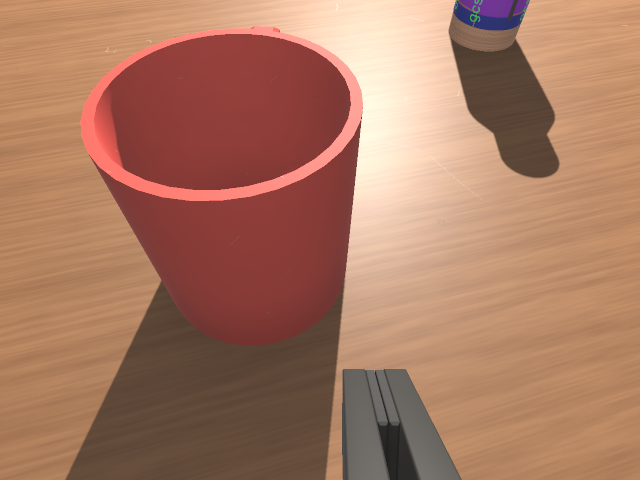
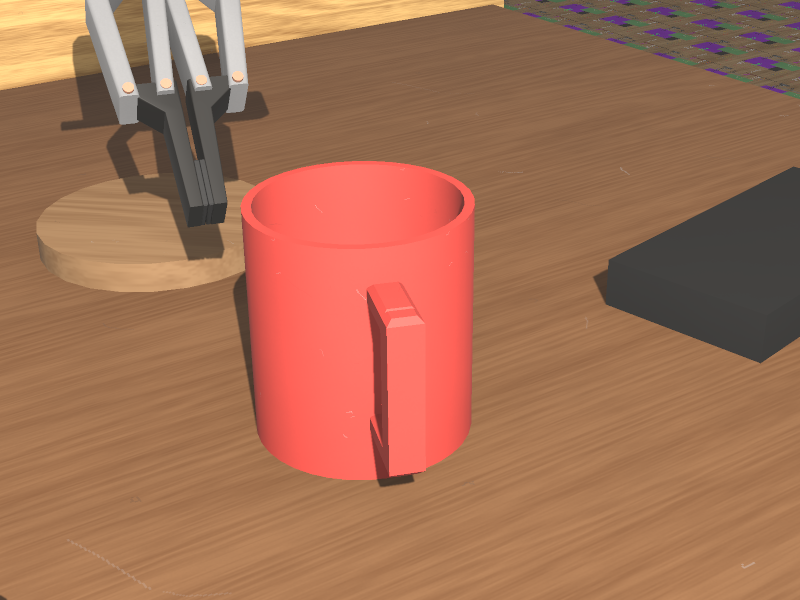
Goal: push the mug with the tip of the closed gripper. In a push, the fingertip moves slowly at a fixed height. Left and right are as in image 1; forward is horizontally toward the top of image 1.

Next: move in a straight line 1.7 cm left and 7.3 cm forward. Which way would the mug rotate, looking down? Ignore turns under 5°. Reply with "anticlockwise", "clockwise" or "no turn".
anticlockwise
